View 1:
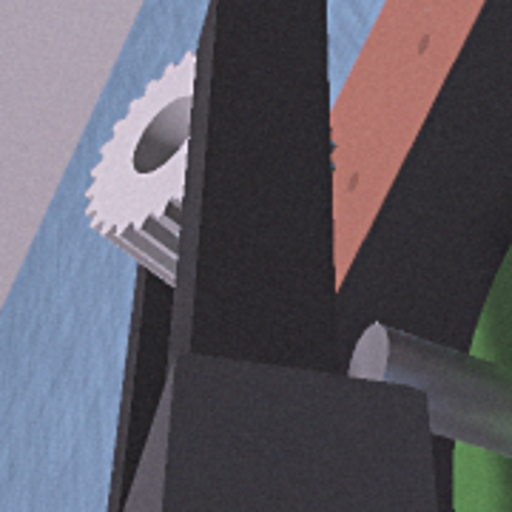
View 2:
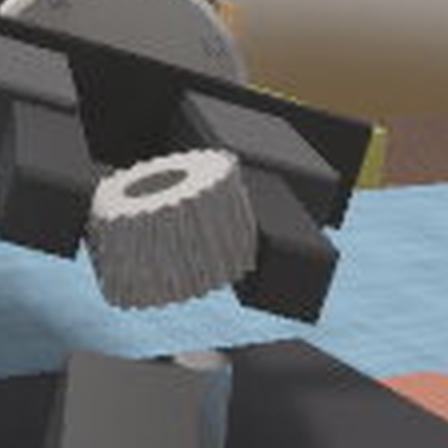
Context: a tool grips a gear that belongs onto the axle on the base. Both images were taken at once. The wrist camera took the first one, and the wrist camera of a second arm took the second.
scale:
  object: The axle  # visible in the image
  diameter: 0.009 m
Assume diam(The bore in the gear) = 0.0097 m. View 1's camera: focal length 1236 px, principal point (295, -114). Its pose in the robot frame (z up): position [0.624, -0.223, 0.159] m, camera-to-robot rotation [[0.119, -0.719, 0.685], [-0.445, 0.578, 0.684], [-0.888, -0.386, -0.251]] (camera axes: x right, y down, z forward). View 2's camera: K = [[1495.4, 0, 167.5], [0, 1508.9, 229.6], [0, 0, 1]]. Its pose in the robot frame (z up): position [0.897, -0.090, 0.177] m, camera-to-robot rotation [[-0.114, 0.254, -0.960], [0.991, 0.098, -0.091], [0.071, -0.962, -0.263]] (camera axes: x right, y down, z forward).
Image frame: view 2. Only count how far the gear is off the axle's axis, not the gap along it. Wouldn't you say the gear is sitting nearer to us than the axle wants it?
Yes

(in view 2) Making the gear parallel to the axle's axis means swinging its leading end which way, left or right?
Left

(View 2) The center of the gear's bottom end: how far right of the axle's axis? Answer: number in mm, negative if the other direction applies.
-4.1

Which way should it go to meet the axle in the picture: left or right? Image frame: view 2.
Right

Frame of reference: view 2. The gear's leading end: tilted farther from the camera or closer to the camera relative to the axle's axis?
Farther

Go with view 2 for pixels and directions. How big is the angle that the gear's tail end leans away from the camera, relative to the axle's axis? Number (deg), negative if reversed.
-5

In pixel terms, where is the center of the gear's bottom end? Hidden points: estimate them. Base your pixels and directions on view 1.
(253, 204)

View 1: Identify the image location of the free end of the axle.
(367, 365)

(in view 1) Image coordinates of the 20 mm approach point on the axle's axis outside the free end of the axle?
(201, 310)

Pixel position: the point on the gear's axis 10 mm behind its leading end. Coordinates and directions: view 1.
(190, 154)

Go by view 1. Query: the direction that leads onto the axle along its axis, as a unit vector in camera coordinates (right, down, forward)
[0.89, 0.39, 0.25]

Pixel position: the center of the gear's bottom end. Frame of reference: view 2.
(182, 272)

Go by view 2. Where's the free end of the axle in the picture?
(202, 359)

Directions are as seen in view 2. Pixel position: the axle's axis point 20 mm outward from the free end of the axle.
(213, 234)

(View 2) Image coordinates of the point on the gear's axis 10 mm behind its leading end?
(162, 208)

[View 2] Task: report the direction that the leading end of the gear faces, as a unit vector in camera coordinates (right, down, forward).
[0.28, 0.90, 0.32]

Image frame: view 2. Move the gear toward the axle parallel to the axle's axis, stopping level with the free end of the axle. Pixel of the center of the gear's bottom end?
(173, 384)

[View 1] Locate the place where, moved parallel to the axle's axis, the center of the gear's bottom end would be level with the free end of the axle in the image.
(389, 252)
